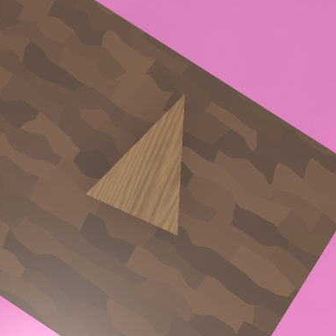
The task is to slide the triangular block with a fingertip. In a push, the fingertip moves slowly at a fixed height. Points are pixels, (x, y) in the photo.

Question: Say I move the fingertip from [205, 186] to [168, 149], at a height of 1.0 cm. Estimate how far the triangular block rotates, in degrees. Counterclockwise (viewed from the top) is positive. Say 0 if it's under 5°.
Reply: 25
